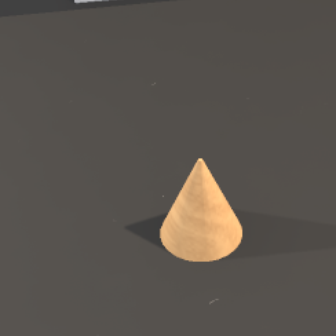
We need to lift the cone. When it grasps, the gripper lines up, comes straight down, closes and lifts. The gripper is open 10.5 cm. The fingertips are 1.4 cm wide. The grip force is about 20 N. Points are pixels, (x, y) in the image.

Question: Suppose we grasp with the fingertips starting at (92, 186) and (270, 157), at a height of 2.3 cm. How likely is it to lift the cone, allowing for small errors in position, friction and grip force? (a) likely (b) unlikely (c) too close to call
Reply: b
